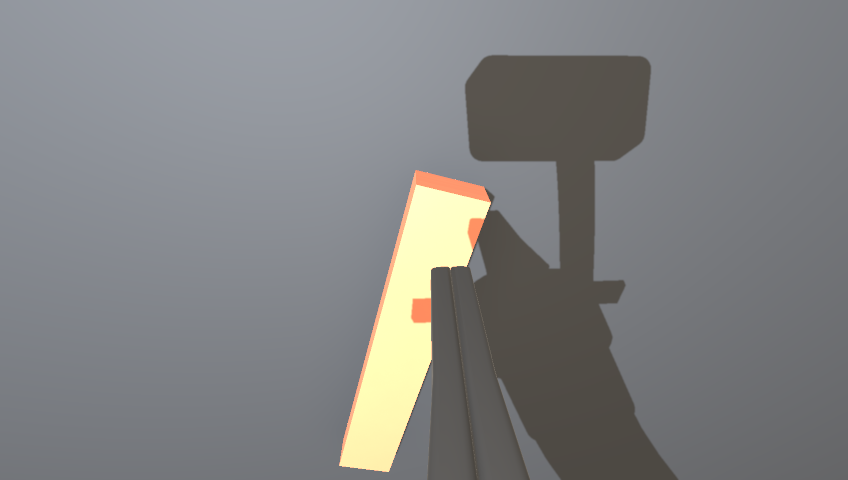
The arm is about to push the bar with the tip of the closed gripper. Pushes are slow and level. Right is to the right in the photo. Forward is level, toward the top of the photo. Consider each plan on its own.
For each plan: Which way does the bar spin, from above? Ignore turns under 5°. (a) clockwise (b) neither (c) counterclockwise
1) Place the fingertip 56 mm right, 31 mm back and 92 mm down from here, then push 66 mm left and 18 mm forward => c
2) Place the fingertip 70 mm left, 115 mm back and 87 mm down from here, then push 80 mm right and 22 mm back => c
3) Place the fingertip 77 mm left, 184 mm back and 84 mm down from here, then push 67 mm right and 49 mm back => c
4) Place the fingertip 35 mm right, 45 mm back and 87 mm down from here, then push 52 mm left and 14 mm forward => c
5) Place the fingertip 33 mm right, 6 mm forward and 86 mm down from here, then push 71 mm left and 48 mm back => c
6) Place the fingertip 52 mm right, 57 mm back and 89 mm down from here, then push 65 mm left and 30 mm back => c
